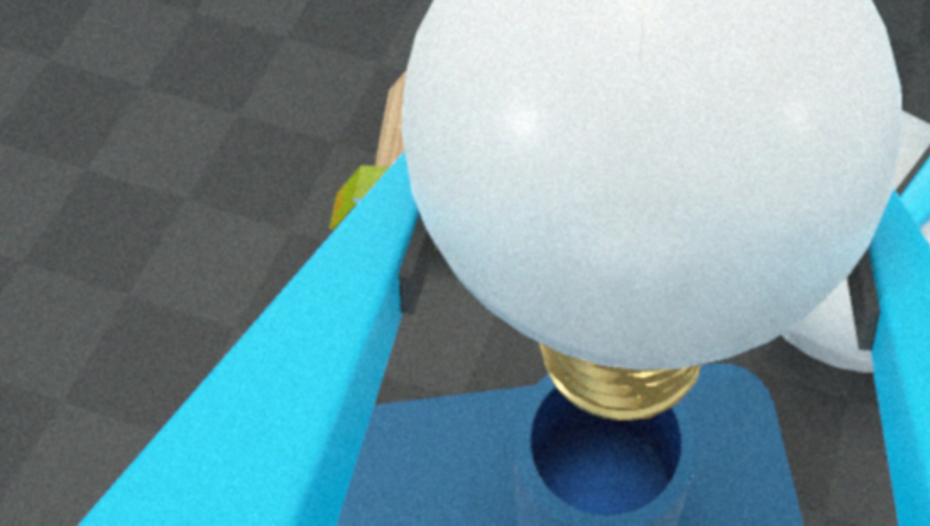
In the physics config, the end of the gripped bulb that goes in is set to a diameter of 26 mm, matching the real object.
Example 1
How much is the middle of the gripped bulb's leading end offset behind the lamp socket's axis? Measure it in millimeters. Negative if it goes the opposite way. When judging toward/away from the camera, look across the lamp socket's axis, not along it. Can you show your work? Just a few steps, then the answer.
Lower end at (621, 344), lamp socket at (606, 439)
Gap along the axis ≈ 34.1 mm
Pushed straight in, it lands at (610, 428)
Its miss has a component of 11.6 px away from the viewer
Scale that way ≈ 5.4 px/mm
Offset = 11.6 / 5.4 = 2.1 mm
Answer: 2.1
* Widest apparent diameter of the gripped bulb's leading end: 152 px
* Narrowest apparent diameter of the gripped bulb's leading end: 138 px
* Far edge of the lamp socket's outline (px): (615, 369)
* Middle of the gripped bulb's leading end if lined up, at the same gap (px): (616, 356)
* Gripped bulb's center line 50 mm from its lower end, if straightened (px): (646, 163)
